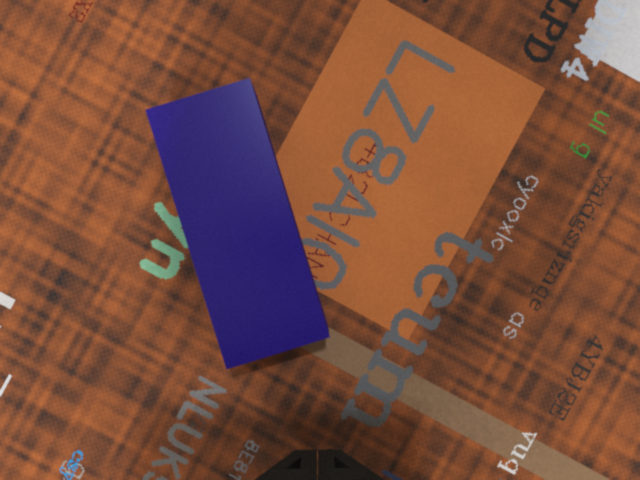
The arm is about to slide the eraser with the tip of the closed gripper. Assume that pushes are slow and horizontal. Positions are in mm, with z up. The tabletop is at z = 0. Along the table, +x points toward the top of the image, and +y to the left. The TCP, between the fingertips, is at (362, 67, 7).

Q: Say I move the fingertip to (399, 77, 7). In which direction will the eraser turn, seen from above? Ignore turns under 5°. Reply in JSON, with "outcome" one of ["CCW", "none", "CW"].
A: {"outcome": "none"}
